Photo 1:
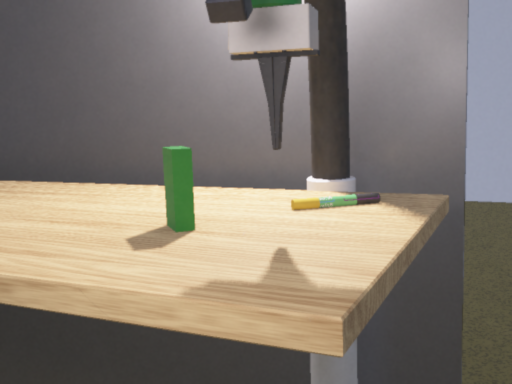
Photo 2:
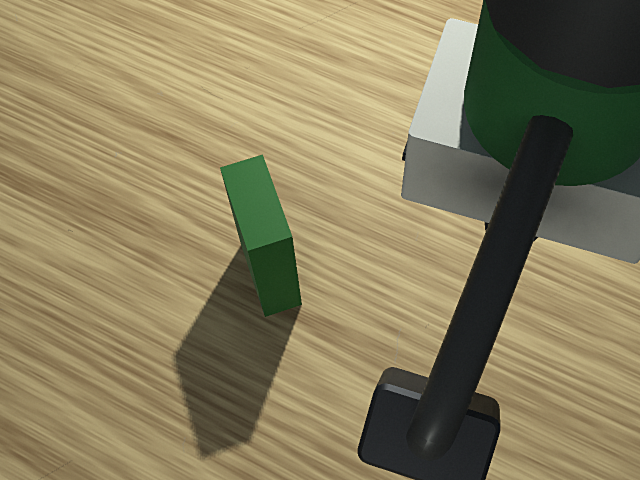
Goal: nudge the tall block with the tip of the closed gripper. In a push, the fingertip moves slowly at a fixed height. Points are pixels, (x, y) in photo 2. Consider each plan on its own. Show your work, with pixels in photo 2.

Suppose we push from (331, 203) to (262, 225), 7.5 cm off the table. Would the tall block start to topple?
Center of mass: (263, 241)
The push is 7.5 cm up, and the edge of the base is 1.3 cm past the center of mass.
Tipping takes table friction over about 0.2, and most tables have more.
Answer: Yes

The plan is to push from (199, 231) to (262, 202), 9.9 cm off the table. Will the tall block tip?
Center of mass: (263, 241)
The push is 9.9 cm up, and the edge of the base is 1.3 cm past the center of mass.
Tipping takes table friction over about 0.1, and most tables have more.
Answer: Yes
